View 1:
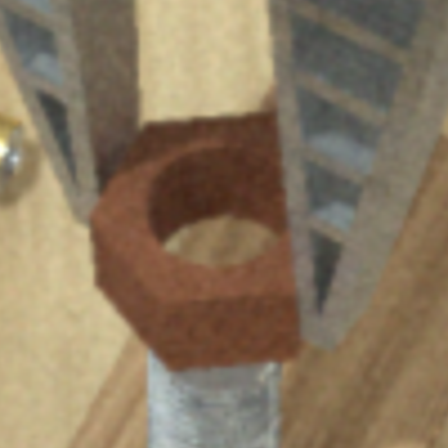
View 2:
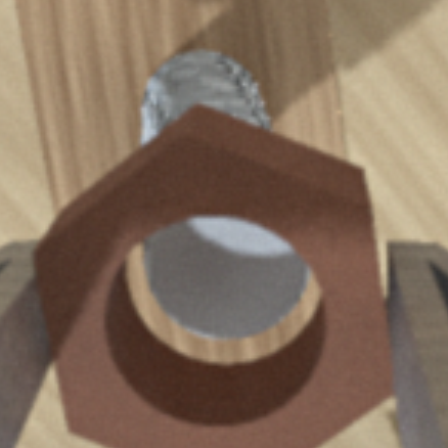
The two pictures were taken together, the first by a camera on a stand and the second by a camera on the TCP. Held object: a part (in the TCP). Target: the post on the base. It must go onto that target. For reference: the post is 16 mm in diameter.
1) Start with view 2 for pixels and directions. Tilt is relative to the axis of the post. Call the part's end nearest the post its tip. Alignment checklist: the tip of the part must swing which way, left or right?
left

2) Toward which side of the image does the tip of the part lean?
Right

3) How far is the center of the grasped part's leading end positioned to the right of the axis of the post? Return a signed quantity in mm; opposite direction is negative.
0

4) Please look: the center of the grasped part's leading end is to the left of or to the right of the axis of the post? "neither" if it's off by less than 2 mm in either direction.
neither

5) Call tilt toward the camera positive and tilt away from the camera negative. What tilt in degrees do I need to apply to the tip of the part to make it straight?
+6.1°

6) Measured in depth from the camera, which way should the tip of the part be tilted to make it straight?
Toward the camera

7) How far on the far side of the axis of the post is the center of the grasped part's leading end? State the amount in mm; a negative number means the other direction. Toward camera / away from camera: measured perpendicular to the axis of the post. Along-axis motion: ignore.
-3

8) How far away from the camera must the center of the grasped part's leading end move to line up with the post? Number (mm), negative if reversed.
3
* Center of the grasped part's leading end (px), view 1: [224, 276]
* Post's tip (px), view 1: [215, 335]
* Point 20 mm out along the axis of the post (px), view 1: [217, 253]
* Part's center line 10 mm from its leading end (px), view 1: [220, 224]
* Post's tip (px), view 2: [229, 266]
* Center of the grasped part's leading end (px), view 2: [224, 271]
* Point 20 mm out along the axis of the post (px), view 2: [247, 362]
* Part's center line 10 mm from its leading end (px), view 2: [217, 309]
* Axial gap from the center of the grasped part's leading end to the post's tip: 9 mm
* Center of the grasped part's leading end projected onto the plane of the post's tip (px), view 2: [218, 235]
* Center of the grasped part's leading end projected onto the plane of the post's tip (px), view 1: [223, 311]
